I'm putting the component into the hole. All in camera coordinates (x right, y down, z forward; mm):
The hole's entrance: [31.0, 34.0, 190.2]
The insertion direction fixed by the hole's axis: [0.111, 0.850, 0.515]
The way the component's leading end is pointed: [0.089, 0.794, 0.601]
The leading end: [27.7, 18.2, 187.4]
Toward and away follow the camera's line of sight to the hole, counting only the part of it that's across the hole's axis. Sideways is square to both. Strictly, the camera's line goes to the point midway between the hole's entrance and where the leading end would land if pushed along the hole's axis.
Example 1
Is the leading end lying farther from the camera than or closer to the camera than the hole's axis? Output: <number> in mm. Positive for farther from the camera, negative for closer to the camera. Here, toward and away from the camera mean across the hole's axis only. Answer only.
+5.6

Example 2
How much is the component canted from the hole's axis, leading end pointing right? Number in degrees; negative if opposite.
-2

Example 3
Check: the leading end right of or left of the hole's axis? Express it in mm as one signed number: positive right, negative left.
-2.2

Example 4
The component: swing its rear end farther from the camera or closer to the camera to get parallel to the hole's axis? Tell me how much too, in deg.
farther, 6°
